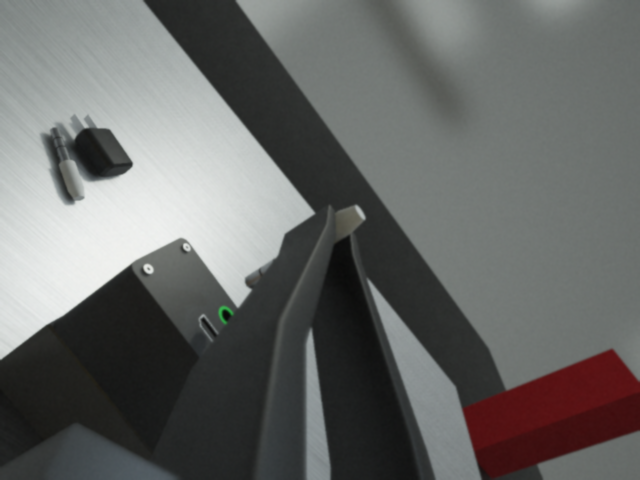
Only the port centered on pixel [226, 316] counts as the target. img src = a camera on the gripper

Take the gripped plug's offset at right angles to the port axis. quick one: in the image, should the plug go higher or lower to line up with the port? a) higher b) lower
b
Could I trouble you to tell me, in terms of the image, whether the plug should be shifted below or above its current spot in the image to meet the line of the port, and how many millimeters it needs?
Below, 7 mm
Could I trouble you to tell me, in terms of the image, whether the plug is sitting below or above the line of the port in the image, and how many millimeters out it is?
Above, 7 mm
